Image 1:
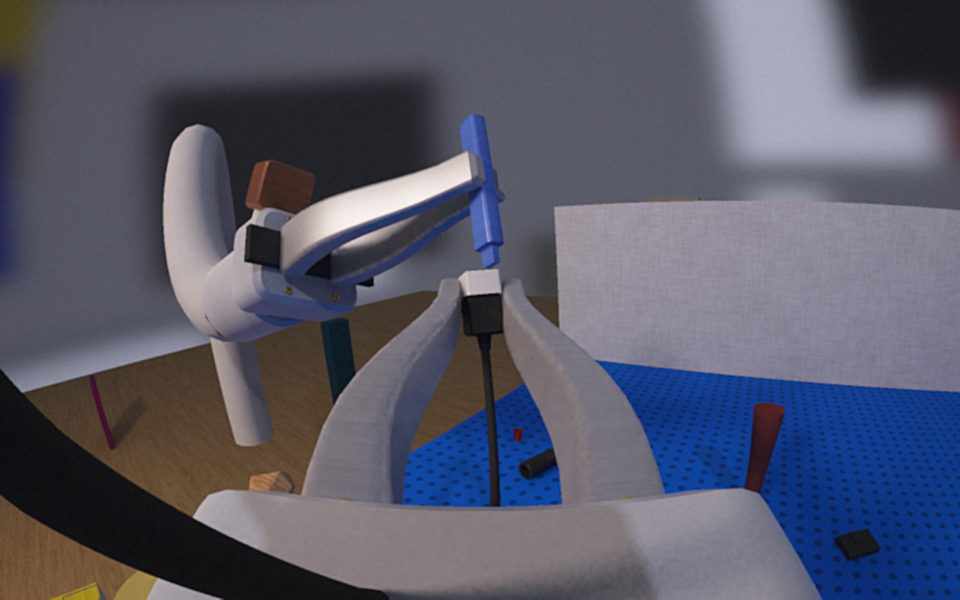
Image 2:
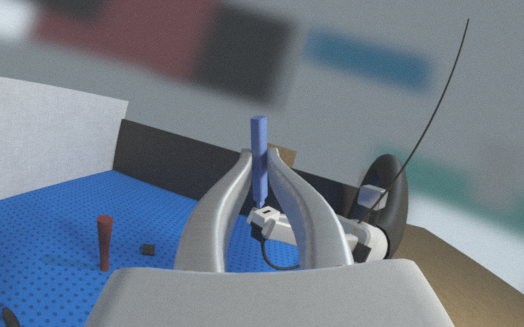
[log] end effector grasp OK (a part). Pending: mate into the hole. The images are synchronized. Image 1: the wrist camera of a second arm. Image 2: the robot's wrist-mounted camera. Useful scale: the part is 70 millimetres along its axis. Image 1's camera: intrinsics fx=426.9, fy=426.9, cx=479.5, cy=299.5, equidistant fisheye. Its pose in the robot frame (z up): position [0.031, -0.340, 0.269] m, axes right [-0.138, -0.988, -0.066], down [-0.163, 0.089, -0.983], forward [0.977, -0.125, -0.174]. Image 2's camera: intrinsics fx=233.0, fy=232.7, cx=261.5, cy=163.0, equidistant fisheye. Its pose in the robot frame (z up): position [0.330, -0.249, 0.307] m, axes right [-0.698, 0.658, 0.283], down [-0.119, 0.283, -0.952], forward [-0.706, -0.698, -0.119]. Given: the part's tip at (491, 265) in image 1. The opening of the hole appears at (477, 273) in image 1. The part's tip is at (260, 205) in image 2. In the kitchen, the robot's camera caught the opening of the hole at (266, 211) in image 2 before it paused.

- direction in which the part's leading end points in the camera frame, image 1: [0.12, 0.97, -0.23]
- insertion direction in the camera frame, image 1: [0.10, 0.99, -0.06]
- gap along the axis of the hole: 3.1 mm
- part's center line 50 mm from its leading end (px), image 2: (259, 145)
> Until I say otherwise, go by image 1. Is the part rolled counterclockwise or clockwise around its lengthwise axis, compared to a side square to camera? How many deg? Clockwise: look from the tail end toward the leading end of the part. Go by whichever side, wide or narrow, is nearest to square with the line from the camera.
counterclockwise, 35°
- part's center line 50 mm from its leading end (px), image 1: (477, 158)
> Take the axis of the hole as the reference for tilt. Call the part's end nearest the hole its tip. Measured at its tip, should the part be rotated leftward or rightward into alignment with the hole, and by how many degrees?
Leftward, 2°
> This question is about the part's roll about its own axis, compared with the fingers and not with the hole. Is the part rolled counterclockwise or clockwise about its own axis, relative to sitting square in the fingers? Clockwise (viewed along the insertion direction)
clockwise
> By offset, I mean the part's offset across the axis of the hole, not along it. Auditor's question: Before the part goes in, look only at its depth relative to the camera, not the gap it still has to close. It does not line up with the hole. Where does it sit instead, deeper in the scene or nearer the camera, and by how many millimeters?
Deeper in the scene, 2.4 mm
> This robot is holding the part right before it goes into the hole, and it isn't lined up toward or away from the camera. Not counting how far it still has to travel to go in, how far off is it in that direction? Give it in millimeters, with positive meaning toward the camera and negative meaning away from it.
-2.4 mm
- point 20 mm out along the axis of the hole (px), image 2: (269, 188)
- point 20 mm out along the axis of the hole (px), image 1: (473, 223)
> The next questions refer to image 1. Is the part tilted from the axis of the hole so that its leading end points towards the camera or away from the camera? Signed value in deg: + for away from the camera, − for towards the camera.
-10
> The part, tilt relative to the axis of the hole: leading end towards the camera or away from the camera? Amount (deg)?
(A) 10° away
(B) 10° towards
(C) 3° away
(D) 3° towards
B
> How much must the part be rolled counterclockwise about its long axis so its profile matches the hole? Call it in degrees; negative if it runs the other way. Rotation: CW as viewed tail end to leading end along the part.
-21
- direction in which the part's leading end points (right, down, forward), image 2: [0.02, 0.92, 0.39]
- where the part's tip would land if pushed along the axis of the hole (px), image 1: (492, 272)
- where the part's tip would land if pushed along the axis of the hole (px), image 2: (260, 209)
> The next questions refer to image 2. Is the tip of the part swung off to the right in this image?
Yes.
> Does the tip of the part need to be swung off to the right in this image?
No.
